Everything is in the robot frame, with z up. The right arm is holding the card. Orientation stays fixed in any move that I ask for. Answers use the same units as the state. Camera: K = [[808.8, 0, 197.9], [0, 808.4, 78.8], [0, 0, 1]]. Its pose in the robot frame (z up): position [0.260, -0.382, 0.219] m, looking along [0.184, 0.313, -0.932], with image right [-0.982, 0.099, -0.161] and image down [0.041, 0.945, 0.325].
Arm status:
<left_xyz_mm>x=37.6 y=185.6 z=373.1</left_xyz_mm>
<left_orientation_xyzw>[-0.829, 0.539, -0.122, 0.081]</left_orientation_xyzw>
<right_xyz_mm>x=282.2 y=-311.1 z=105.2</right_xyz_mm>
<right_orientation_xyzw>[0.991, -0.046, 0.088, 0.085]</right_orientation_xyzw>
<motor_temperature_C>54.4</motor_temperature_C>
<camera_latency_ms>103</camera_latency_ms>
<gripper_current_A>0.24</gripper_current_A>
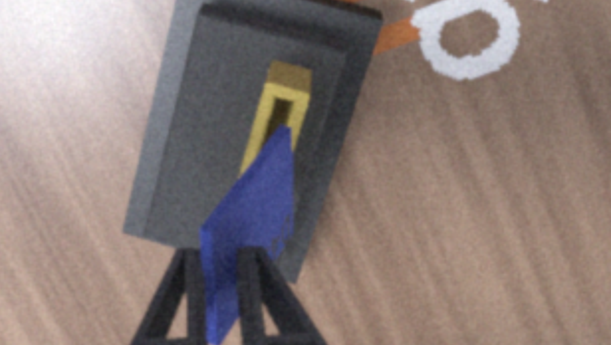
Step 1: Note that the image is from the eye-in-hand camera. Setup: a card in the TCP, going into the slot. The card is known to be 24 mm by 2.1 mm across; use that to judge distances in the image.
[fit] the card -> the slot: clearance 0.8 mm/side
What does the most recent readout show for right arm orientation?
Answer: [0.991, -0.046, 0.088, 0.085]

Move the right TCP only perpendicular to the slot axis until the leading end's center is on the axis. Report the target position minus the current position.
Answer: x=4.0 y=-2.4 z=0.0
